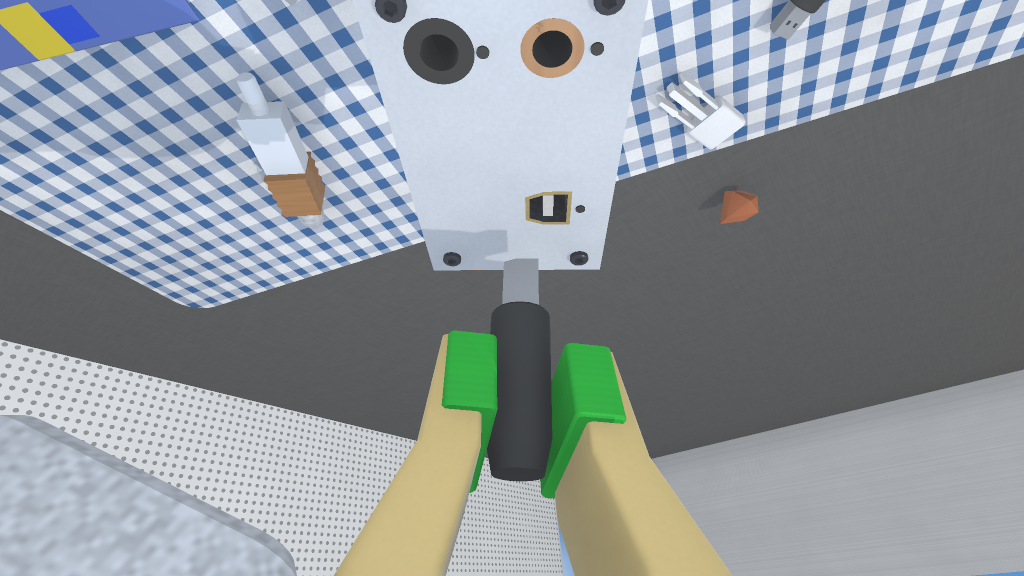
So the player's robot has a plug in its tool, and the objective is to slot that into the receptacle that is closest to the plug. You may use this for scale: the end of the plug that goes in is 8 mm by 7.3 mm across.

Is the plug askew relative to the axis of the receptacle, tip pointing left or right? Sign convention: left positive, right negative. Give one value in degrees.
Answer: 0

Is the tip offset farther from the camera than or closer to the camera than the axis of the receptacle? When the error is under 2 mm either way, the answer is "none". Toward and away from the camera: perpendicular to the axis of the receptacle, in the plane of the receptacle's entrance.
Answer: Farther

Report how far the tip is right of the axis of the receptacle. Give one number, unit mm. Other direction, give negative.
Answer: -5.8
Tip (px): (521, 268)
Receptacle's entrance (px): (548, 208)
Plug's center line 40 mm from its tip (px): (518, 457)
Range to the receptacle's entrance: 10.9 cm
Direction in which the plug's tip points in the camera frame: [0.03, -0.84, 0.54]
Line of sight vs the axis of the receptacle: 49 degrees
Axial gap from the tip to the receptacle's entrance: 9.5 mm
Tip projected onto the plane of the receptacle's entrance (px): (521, 234)
